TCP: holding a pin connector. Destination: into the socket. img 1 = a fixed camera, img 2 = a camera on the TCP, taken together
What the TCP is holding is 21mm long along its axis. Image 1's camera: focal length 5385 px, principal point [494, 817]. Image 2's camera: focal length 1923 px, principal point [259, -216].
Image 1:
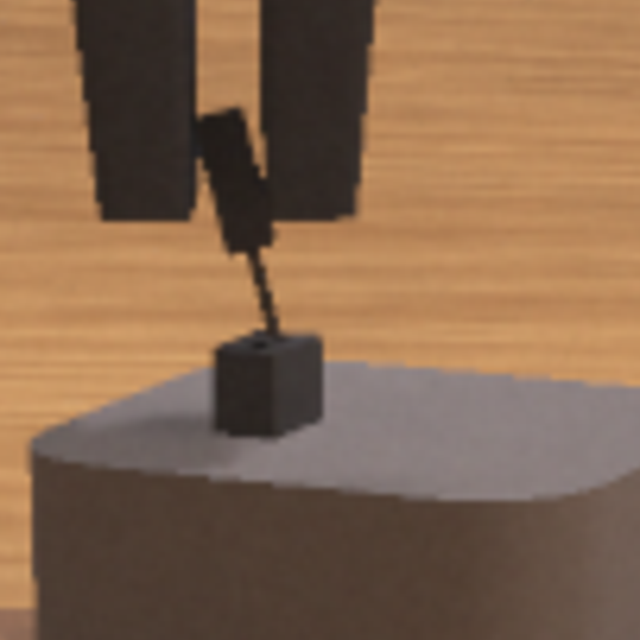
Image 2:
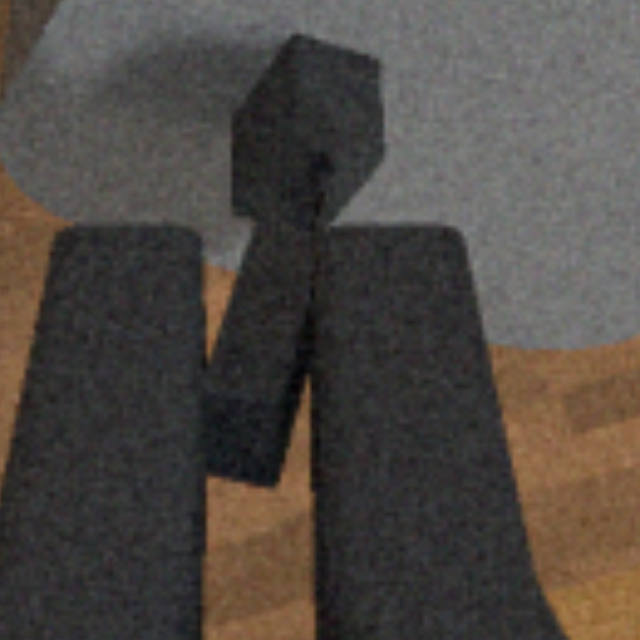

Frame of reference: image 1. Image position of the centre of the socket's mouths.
[266, 341]
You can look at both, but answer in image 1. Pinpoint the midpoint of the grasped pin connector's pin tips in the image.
[274, 332]
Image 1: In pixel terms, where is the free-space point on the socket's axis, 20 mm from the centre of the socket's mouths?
[263, 126]
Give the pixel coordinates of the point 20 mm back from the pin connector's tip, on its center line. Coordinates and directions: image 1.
[219, 122]
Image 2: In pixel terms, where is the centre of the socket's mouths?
[307, 185]
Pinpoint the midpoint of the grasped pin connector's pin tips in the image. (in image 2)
[318, 178]
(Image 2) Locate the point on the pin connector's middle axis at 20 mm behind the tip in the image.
[243, 426]
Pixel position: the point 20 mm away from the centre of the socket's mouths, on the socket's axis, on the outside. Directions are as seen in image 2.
[314, 465]
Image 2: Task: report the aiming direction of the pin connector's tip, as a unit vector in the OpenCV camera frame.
[0.24, -0.54, 0.81]
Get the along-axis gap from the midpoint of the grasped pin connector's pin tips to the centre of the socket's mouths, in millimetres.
1 mm
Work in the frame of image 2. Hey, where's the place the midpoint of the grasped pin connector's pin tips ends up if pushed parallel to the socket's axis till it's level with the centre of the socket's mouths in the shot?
[318, 171]
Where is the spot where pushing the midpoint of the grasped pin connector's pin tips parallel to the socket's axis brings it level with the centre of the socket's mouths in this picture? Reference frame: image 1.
[274, 338]
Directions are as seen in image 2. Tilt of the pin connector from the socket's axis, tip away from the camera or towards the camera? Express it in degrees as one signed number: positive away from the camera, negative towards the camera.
+8
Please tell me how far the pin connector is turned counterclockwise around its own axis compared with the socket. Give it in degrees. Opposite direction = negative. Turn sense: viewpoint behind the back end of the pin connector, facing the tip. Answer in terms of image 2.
+26
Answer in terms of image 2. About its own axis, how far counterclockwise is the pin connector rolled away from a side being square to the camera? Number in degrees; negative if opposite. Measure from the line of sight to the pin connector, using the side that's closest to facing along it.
+10
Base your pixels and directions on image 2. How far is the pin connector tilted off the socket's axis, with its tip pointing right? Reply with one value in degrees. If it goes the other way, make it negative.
+14
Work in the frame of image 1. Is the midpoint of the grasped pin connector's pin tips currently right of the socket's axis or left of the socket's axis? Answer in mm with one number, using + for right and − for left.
+1
